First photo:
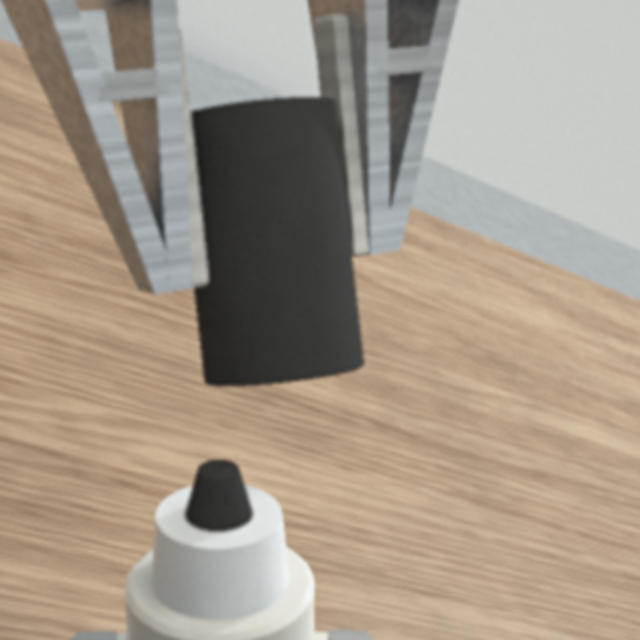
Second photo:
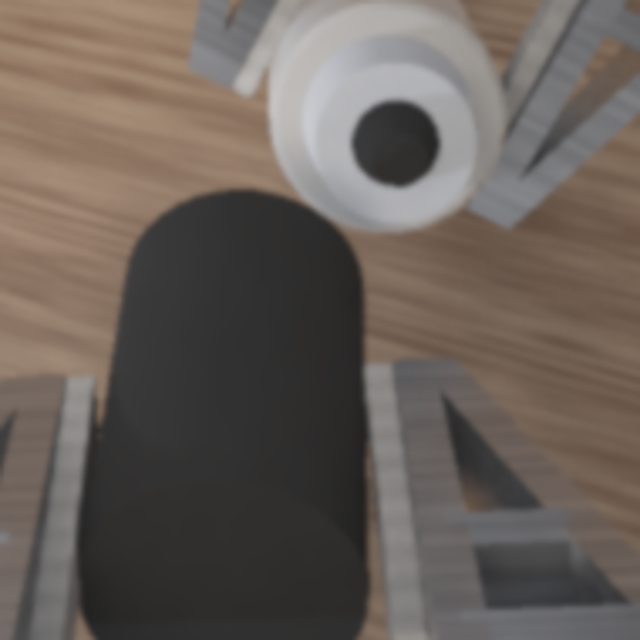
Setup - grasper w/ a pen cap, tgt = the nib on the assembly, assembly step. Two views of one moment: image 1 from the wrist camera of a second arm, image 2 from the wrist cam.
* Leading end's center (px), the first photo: (284, 374)
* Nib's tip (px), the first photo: (218, 469)
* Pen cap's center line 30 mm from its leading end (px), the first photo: (254, 113)
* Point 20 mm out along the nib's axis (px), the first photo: (216, 288)
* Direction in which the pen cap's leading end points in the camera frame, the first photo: [0.11, 0.99, -0.01]
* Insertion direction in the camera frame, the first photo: [0.00, 0.95, 0.30]
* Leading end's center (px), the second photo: (244, 286)
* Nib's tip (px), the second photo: (400, 160)
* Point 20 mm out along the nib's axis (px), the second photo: (422, 239)
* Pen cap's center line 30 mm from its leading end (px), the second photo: (222, 591)
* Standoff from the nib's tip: 5 mm
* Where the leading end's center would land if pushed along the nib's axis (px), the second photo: (244, 265)
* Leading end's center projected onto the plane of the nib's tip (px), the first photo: (284, 413)

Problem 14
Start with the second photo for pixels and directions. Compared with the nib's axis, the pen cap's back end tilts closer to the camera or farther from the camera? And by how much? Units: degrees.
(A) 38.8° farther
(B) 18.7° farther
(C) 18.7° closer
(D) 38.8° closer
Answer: B

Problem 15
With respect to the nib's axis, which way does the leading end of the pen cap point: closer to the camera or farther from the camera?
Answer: Closer

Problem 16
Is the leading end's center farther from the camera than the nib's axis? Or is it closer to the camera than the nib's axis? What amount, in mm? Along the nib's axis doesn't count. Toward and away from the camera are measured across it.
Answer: Farther, 7 mm

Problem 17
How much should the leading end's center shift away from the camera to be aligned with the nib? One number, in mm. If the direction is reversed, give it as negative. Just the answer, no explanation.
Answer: -7

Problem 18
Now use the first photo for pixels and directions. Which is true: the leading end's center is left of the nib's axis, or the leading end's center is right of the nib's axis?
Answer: Right

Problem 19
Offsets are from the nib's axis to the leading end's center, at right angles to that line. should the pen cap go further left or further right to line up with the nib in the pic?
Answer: further left
